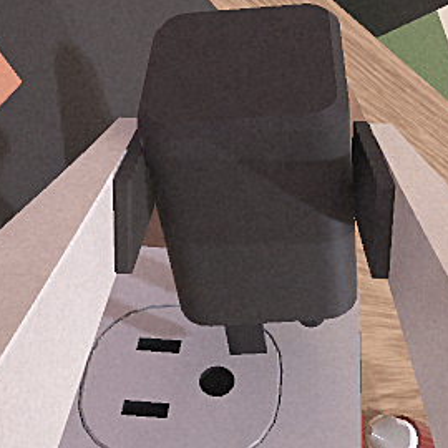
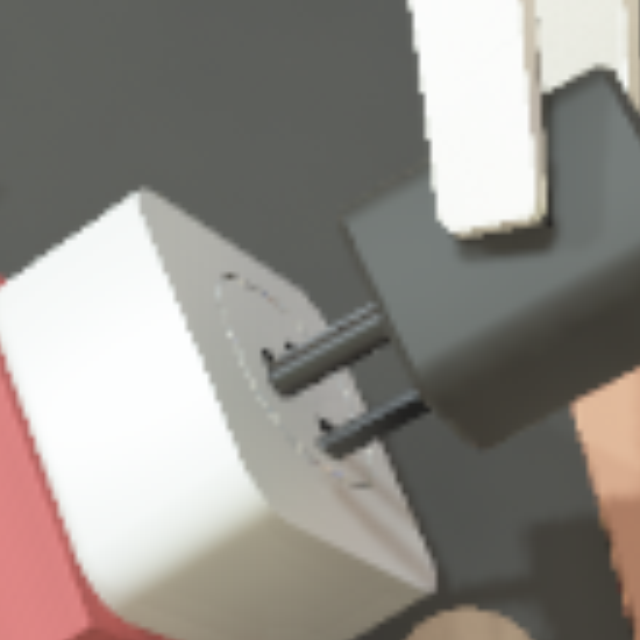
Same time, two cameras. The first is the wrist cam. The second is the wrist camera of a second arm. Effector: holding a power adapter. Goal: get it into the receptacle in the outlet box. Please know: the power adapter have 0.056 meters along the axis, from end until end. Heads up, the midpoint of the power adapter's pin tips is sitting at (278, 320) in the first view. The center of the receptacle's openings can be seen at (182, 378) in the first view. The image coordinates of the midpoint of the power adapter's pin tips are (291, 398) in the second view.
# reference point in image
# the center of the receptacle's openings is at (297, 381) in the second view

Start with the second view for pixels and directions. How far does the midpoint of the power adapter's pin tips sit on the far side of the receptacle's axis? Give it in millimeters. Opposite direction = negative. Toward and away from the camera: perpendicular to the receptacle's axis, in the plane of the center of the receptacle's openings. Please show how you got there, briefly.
The second view: tip at (291, 398), receptacle at (297, 381)
The first view: tip at (278, 320), receptacle at (182, 378)
Let g be the gap along the axis, d the offset away from the second view's camera, and s the offset downward in the second view
s ≈ 1.5 mm
In the second view it looks -1.8 mm out along the axis: 0.96 g + 0.29 d = -1.8
In the first view it looks 17.3 mm across the axis (right is positive): -0.95 d - 0.32 s = 17.3
Solving: g = 3.8 mm, d = -18.7 mm
Final answer: -18.7
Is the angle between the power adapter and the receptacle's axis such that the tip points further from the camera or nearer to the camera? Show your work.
If it were straight, the power adapter would be seen about 73° from end-on
It's seen about 79° from end-on
Its rear end leans 79 - 73 = 6° further from the camera, so its tip points nearer to the camera
Final answer: nearer
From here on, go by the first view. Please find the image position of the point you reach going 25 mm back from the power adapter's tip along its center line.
(264, 218)
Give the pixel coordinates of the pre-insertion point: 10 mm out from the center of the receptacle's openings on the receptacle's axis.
(180, 341)
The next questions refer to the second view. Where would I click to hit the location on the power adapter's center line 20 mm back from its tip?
(429, 322)
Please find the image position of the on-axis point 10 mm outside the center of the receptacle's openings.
(357, 342)
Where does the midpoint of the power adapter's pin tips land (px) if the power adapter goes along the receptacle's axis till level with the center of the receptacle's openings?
(267, 414)
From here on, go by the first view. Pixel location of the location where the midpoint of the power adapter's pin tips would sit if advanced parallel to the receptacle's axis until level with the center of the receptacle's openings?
(277, 334)
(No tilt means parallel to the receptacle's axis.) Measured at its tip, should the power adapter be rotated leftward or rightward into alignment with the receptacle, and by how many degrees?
Leftward, 7°
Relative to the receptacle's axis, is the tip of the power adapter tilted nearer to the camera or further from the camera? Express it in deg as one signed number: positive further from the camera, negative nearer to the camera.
-1
